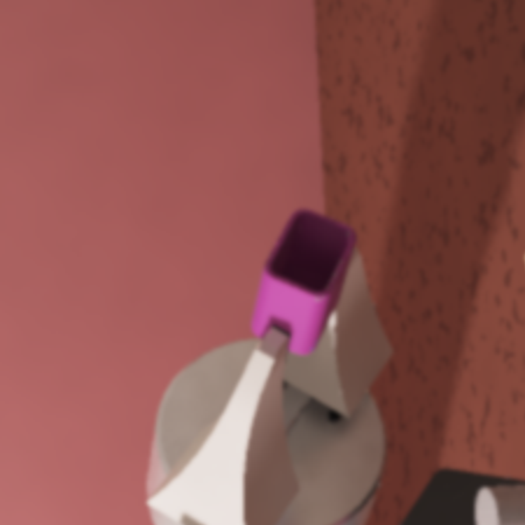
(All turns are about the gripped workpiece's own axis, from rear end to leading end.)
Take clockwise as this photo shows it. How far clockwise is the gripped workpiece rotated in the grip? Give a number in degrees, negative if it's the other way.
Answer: -8
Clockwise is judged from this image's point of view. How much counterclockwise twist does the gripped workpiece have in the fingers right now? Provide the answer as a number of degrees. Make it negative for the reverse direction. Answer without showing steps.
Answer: 8
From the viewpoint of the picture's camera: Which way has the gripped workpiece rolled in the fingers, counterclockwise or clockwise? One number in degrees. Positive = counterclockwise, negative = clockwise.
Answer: 8
